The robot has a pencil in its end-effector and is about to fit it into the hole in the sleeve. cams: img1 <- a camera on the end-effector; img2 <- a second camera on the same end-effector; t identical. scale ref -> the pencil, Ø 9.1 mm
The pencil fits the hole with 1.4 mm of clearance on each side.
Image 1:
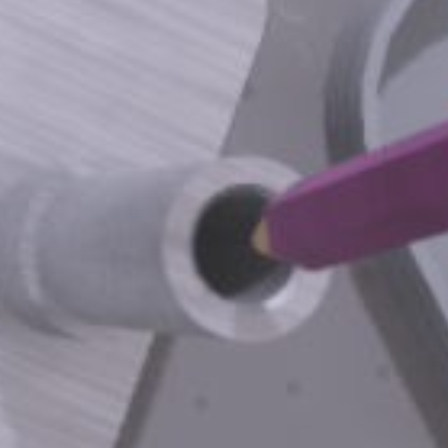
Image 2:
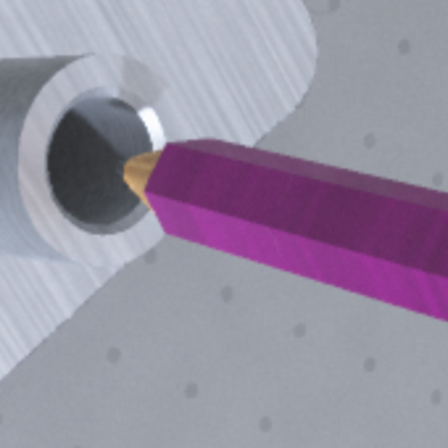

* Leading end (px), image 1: (253, 244)
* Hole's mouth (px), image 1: (248, 248)
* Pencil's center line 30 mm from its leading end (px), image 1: (390, 196)
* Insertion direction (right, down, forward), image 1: [-0.24, 0.13, 0.96]
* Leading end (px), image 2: (119, 167)
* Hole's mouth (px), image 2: (106, 161)
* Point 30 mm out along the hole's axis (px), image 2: (316, 166)
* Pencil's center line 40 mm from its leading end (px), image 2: (385, 239)
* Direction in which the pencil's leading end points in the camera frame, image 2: [-0.41, -0.30, 0.86]
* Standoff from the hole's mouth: 2.1 mm
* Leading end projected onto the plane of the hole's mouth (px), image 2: (107, 166)
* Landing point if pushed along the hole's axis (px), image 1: (245, 244)
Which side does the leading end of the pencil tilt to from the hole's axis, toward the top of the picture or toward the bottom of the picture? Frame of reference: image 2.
Up
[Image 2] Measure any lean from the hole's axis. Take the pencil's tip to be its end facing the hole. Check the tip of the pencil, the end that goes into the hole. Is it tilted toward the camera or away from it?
Away from it
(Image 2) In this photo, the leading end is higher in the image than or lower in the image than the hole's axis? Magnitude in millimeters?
Lower, 0.5 mm
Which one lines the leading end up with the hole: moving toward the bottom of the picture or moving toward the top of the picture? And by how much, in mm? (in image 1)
Down, 0.4 mm
